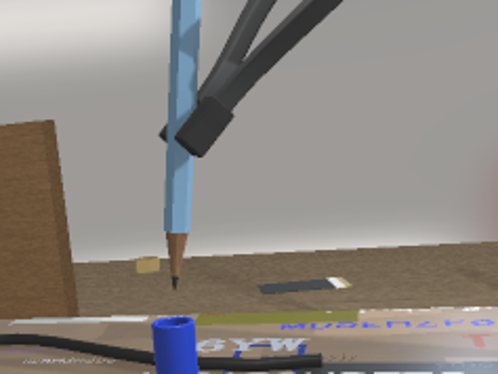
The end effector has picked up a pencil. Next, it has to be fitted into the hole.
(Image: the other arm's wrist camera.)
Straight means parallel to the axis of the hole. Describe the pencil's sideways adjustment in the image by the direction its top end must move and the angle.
Left, 7°
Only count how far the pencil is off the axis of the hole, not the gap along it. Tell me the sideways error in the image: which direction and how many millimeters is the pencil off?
Right, 1.5 mm
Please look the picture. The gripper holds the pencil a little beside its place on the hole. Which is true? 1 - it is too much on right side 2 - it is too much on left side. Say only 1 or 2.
1
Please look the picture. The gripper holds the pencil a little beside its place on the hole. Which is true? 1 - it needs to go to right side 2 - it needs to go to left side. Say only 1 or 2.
2
